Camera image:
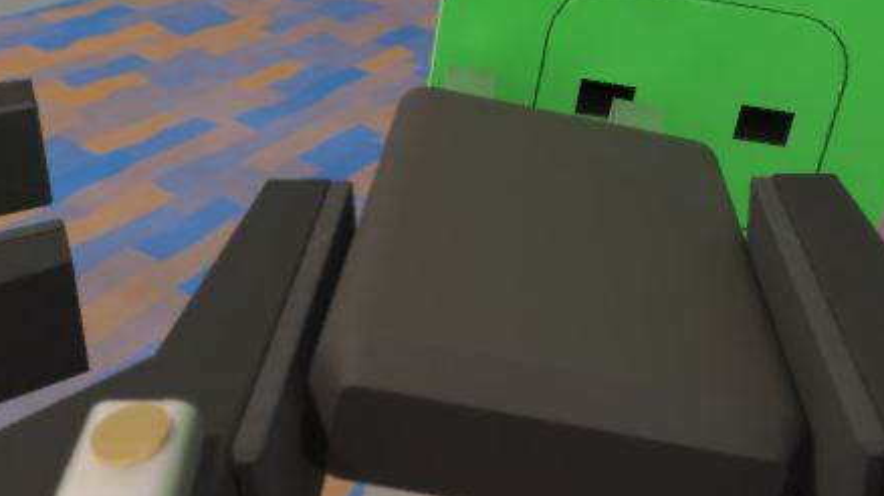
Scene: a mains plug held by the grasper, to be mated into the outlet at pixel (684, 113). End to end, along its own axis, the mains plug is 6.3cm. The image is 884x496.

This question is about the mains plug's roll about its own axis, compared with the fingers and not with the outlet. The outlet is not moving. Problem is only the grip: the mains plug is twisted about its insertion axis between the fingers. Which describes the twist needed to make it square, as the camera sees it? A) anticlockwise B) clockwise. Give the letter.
A
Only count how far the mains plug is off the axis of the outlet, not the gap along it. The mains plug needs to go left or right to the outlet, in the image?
Right
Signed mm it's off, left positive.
17 mm
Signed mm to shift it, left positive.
-17 mm
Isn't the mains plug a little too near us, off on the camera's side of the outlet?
Yes
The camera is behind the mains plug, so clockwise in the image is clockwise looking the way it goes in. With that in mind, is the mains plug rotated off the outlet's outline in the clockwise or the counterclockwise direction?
It's rotated off in the clockwise direction.
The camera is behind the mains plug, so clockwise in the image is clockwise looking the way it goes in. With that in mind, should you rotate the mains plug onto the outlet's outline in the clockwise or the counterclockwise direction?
Rotate it in the counterclockwise direction.
